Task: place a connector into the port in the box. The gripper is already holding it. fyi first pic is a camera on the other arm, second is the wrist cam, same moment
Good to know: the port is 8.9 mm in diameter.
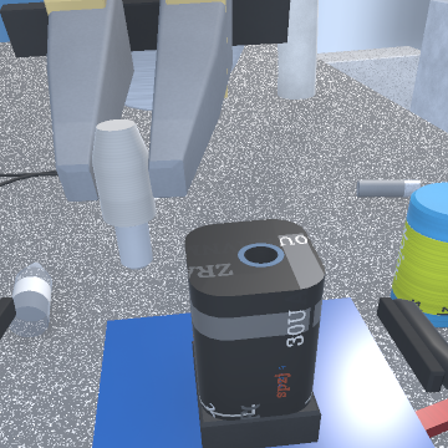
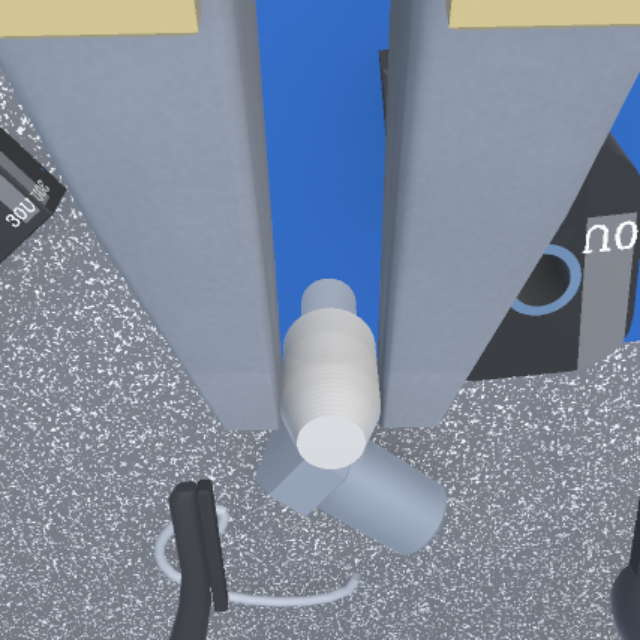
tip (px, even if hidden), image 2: [328, 298]
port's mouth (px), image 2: [540, 280]
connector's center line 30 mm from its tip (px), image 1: [119, 149]
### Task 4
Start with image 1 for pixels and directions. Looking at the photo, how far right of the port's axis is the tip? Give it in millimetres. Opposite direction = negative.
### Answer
-32.3
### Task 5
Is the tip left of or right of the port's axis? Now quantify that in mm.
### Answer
left, 32.3 mm
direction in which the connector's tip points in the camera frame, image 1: [0.05, 0.80, 0.59]
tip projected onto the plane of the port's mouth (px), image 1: [137, 264]
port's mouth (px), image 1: [260, 254]
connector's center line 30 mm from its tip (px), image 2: [330, 416]
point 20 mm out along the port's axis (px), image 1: [262, 182]
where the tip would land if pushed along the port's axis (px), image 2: [328, 298]
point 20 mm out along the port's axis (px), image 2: [569, 352]
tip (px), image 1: [137, 263]
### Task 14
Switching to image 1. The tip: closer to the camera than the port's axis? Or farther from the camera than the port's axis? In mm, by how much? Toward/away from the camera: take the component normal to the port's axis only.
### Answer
closer, 0.4 mm
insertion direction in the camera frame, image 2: [-0.01, -0.63, 0.78]
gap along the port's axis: 0.1 mm
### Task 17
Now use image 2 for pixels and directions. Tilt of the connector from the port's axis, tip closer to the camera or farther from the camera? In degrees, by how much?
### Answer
0 degrees
